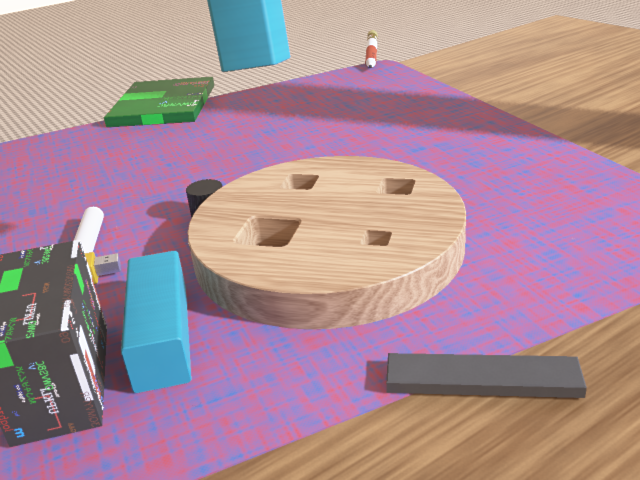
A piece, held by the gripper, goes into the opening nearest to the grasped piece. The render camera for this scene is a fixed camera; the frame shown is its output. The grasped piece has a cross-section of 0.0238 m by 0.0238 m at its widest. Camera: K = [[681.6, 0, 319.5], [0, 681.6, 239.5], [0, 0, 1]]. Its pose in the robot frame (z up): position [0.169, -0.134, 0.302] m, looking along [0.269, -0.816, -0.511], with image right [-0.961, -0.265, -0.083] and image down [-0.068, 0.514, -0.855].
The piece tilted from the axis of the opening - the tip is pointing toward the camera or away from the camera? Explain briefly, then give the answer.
If it were straight, the piece would be seen about 74° from end-on
It's seen about 86° from end-on
Its top leans 86 - 74 = 12° away from the camera, so its tip points toward the camera
Final answer: toward
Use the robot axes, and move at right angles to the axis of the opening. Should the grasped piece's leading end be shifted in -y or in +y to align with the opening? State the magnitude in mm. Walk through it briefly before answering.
Move right ≈ -5.3 mm, along [-0.92, -0.39, 0.00]
Move away from the camera ≈ 17.9 mm, along [0.39, -0.92, 0.00]
y: -5.3 × -0.39 + 17.9 × -0.92 = -14.4 mm
Final answer: -y, 14.4 mm
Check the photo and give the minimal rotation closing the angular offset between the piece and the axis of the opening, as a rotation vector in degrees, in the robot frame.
[-10, -7, 0]
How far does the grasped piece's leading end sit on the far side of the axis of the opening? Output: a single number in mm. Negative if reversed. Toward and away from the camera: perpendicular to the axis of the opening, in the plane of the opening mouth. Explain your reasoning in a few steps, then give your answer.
Tip at (256, 65), opening at (267, 230)
Gap along the axis ≈ 88.6 mm
Pushed straight in, it lands at (281, 247)
Its miss has a component of 18.4 px toward the camera
Scale that way ≈ 1.03 px/mm
Offset = 18.4 / 1.03 = 17.9 mm
Final answer: -17.9
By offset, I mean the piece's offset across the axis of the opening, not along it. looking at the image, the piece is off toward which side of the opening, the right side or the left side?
the right side
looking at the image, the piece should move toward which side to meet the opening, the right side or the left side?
the left side
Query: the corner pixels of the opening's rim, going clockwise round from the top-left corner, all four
(251, 215), (301, 218), (285, 246), (232, 242)
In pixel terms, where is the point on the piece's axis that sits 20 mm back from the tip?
(247, 14)
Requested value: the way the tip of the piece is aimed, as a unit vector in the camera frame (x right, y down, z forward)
[0.16, 0.93, 0.33]
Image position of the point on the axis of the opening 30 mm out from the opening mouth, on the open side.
(260, 176)
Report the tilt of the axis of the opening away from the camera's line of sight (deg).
61°
